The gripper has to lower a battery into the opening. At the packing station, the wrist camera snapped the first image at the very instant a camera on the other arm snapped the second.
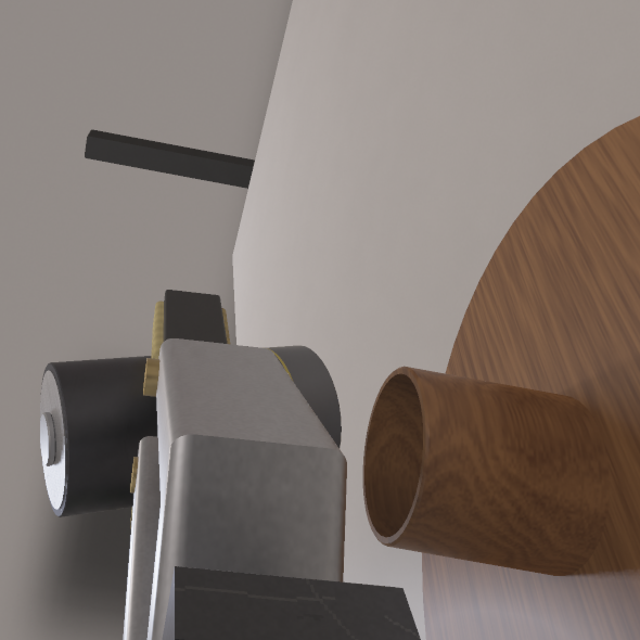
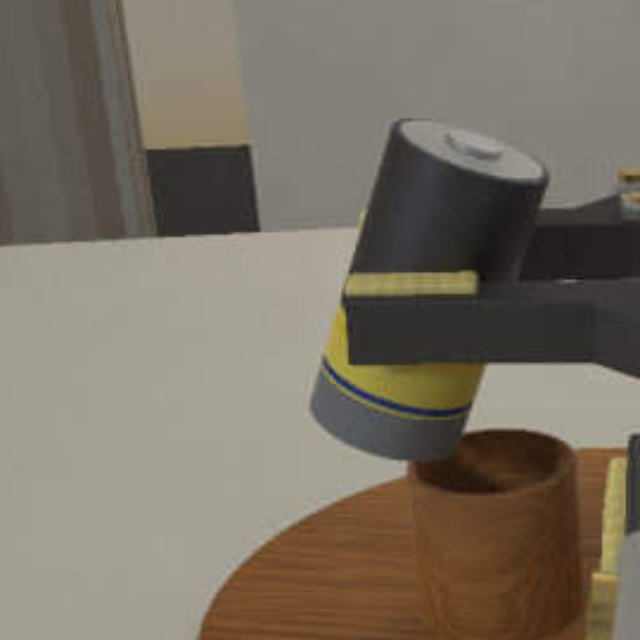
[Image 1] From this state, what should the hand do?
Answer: Swing the battery's back end 14° toward the top of the picture and 16° to the far side, pivoting on its tip. Shift the battery 0.45 cm toward the bottom of the picture and 1.79 cm to the near side. Then push it straight in.
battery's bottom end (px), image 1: [306, 412]
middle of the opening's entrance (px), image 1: [391, 453]
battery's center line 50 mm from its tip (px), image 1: [51, 438]
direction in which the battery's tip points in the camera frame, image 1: [0.94, -0.02, 0.33]
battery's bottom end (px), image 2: [384, 423]
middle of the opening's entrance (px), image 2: [491, 460]
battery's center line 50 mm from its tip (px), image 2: [472, 149]
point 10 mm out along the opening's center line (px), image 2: [487, 408]
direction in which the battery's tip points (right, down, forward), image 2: [-0.33, 0.88, 0.34]
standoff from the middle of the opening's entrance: 1.11 cm
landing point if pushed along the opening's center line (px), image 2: [390, 483]
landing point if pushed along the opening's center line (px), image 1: [362, 422]
